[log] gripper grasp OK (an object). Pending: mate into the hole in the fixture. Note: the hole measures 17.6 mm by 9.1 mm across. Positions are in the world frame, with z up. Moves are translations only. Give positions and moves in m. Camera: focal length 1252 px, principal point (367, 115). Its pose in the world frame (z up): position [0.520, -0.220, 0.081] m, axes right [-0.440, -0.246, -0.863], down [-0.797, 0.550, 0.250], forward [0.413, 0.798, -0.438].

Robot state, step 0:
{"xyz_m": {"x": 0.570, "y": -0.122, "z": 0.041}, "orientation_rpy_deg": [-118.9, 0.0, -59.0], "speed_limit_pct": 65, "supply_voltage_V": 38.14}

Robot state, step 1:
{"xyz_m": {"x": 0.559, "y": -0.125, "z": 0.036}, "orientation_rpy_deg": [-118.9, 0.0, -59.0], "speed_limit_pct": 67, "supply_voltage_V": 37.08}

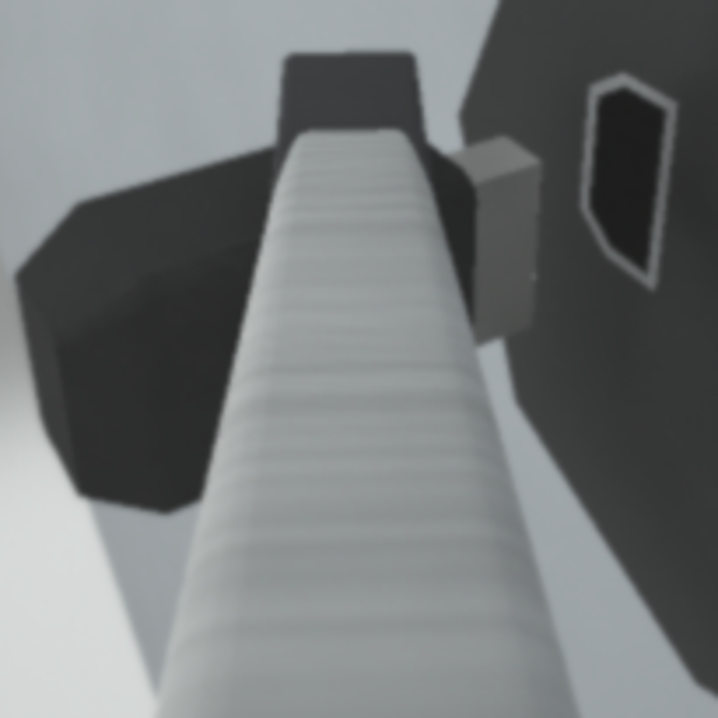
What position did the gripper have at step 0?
{"x": 0.570, "y": -0.122, "z": 0.041}
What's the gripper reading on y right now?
-0.125
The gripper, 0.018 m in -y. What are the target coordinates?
{"x": 0.559, "y": -0.143, "z": 0.036}
